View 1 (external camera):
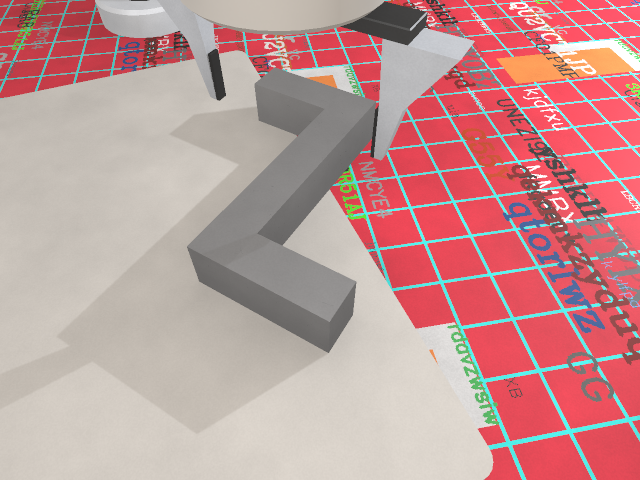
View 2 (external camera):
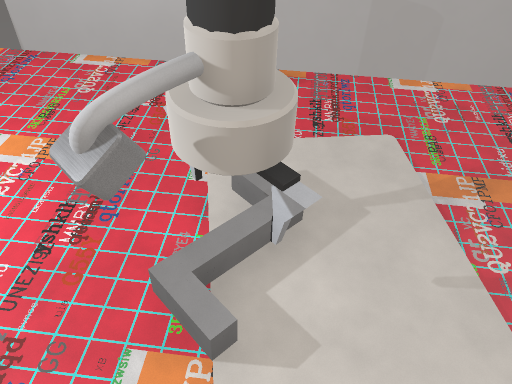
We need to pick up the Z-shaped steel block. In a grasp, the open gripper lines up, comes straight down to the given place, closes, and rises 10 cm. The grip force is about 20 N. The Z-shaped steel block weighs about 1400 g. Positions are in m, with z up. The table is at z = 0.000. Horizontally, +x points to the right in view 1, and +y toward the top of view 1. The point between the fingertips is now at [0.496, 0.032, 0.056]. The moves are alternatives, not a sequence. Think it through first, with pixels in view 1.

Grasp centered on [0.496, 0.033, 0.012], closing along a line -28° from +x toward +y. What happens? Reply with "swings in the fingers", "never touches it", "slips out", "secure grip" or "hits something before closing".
Open fingertips: [233, 162] and [367, 212]
Their height above the table: 0.012 m
Way in: clear.
The fingers overlap it by 0.017 m from their tips.
Width at the pads: 0.023 m
Once gripped, the pads press on it head-on.
Weight: about 1400 g
Center of mass: [296, 182], 0.001 m horizontally from the middle of where it's gripped
The pads can hold that.
Answer: secure grip

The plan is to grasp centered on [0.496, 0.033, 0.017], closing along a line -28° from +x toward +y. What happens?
Open fingertips: [232, 154] and [368, 205]
Their height above the table: 0.017 m
Way in: clear.
The fingers overlap it by 0.012 m from their tips.
Width at the pads: 0.023 m
Once gripped, the pads press on it head-on.
Weight: about 1400 g
Center of mass: [296, 182], 0.001 m horizontally from the middle of where it's gripped
The pads can hold that.
Answer: It's held firmly, and lifts cleanly.

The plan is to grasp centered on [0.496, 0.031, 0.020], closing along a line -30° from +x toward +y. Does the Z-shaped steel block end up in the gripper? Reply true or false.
Open fingertips: [232, 152] and [367, 207]
Their height above the table: 0.020 m
Way in: clear.
The fingers overlap it by 0.010 m from their tips.
Width at the pads: 0.023 m
Once gripped, the pads press on it head-on.
Weight: about 1400 g
Center of mass: [296, 182], 0.001 m horizontally from the middle of where it's gripped
The pads can hold that.
Answer: true

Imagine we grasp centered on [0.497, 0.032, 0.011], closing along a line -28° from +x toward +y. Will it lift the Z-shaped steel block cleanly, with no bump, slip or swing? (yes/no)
Open fingertips: [234, 164] and [368, 214]
Their height above the table: 0.011 m
Way in: clear.
The fingers overlap it by 0.018 m from their tips.
Width at the pads: 0.023 m
Once gripped, the pads press on it head-on.
Weight: about 1400 g
Center of mass: [296, 182], 0.000 m horizontally from the middle of where it's gripped
The pads can hold that.
Answer: yes

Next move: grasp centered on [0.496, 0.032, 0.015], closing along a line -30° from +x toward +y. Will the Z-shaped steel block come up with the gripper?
Open fingertips: [233, 157] and [366, 212]
Their height above the table: 0.015 m
Way in: clear.
The fingers overlap it by 0.015 m from their tips.
Width at the pads: 0.023 m
Once gripped, the pads press on it head-on.
Weight: about 1400 g
Center of mass: [296, 182], 0.000 m horizontally from the middle of where it's gripped
The pads can hold that.
Answer: Yes.
